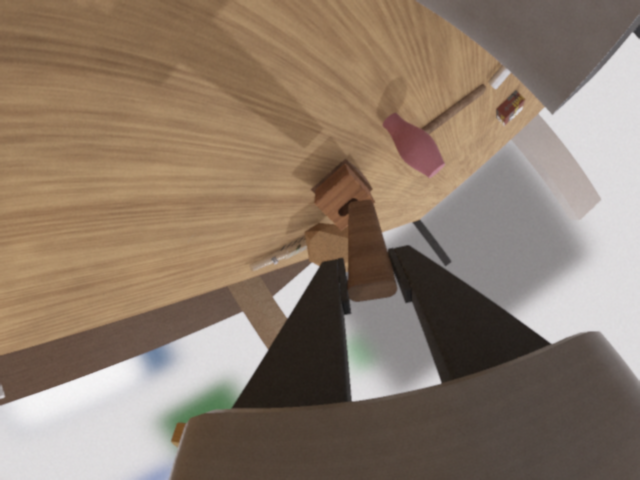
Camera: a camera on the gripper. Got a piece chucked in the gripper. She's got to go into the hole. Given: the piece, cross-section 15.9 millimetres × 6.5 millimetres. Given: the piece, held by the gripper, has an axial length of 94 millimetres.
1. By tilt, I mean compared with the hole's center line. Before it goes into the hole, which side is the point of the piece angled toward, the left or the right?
It's angled toward the right.
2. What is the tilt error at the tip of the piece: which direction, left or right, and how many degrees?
Right, 4°
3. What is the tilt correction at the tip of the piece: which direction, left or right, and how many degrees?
Left, 4°
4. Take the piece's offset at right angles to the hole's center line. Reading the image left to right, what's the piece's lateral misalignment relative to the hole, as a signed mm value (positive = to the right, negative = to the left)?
+8.0 mm
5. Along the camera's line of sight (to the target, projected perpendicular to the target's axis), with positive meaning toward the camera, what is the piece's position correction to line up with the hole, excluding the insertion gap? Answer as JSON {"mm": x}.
{"mm": -2.2}
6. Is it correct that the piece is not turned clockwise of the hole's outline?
No
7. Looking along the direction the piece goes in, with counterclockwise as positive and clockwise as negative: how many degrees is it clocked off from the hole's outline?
-31°
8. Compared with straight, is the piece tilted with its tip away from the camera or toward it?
It's tilted with its tip away from the camera.
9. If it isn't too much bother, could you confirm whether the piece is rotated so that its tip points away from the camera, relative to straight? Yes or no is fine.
Yes
